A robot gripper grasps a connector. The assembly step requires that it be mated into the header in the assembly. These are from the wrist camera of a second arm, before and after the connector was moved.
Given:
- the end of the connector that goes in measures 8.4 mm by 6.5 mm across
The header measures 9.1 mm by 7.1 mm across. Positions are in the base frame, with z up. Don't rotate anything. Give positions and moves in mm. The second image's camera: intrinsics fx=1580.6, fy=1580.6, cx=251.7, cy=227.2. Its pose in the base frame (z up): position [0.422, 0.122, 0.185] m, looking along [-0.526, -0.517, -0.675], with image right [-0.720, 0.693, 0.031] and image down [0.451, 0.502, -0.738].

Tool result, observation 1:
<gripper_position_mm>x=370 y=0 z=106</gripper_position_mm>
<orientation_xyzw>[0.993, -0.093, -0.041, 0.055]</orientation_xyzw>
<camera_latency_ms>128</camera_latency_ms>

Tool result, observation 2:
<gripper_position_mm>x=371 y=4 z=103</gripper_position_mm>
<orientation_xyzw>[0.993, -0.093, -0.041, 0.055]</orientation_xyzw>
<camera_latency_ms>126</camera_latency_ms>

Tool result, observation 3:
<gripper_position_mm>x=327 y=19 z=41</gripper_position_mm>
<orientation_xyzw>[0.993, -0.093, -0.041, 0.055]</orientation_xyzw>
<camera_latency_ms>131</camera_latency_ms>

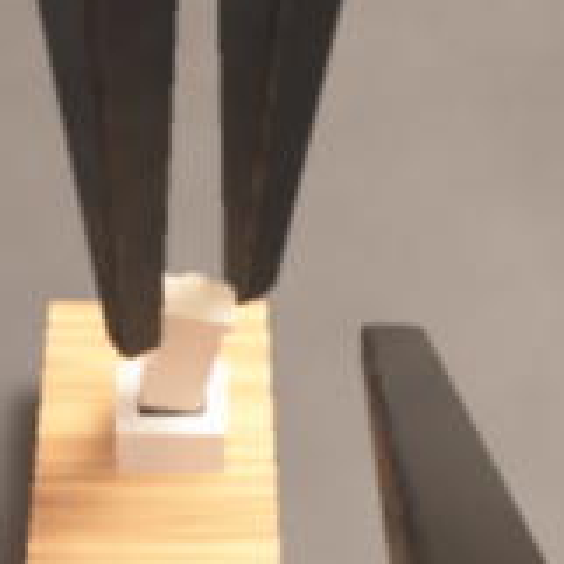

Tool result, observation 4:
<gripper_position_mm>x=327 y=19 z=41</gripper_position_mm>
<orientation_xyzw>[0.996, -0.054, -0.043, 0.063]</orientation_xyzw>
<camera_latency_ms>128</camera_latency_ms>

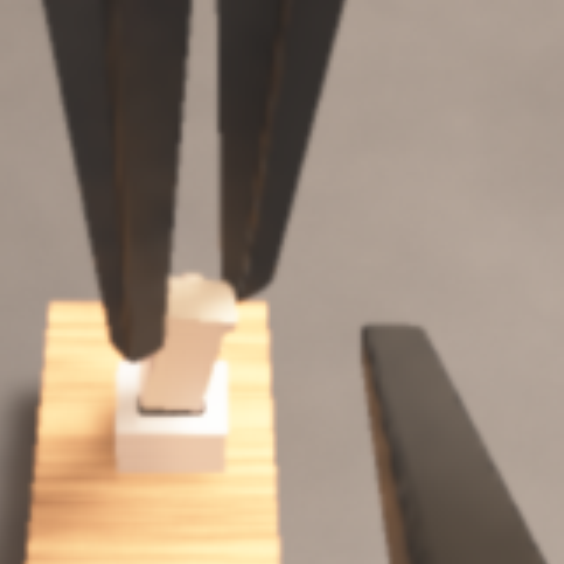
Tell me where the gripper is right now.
x=327 y=19 z=41
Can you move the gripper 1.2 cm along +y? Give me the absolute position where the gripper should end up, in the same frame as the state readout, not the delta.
x=327 y=31 z=41
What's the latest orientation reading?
[0.996, -0.054, -0.043, 0.063]
